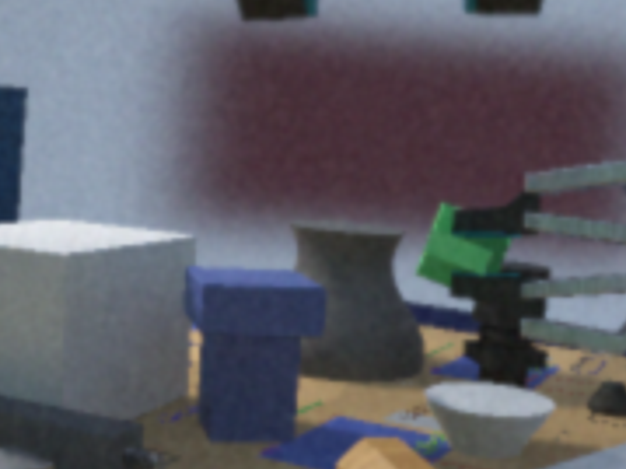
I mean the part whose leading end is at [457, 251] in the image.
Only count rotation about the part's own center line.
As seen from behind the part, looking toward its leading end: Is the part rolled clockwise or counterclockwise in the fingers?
counterclockwise
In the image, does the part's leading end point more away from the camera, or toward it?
toward
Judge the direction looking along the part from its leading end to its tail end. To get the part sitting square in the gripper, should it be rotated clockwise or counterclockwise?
counterclockwise
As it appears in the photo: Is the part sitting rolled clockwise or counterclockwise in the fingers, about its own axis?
clockwise
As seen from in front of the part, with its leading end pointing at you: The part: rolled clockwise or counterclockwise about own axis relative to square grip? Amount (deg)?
20 deg clockwise
